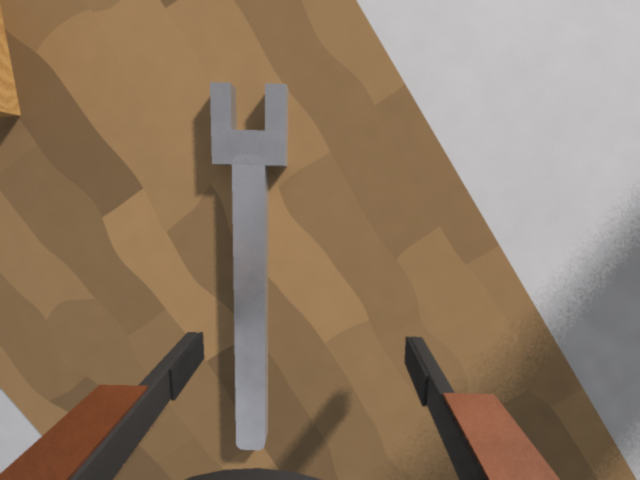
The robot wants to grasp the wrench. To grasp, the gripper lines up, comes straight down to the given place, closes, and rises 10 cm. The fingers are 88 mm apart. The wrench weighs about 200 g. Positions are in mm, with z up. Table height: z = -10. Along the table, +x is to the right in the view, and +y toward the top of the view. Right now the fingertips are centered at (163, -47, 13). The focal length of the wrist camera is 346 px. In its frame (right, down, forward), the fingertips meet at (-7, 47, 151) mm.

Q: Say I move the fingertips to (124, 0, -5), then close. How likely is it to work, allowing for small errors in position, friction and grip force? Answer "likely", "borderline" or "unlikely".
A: likely

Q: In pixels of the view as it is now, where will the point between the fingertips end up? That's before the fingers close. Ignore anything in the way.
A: (223, 233)

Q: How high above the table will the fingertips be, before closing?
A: 5 mm

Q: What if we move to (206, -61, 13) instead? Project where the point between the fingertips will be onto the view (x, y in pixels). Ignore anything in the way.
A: (401, 376)
